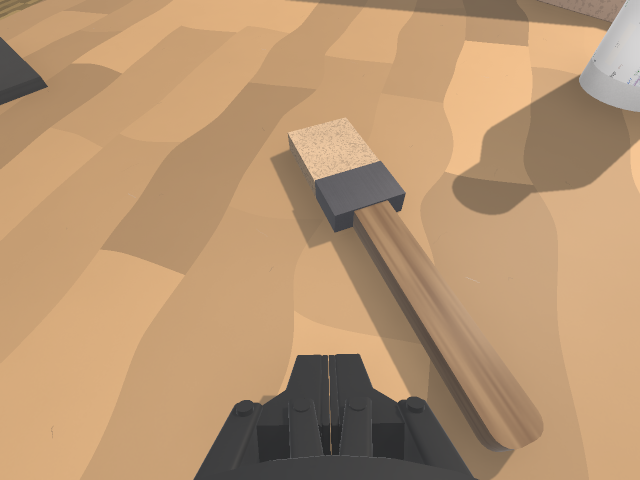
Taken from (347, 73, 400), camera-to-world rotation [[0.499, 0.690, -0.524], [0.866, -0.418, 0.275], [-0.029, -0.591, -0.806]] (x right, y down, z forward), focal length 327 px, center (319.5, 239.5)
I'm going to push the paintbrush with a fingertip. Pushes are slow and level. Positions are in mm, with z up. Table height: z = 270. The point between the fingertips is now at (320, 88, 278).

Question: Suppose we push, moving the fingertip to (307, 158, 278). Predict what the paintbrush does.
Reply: It slides, and turns counterclockwise by about 25° (seen from above).

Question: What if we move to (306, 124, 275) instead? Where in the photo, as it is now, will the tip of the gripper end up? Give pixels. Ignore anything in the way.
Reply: (384, 298)

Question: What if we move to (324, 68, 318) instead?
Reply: (260, 390)
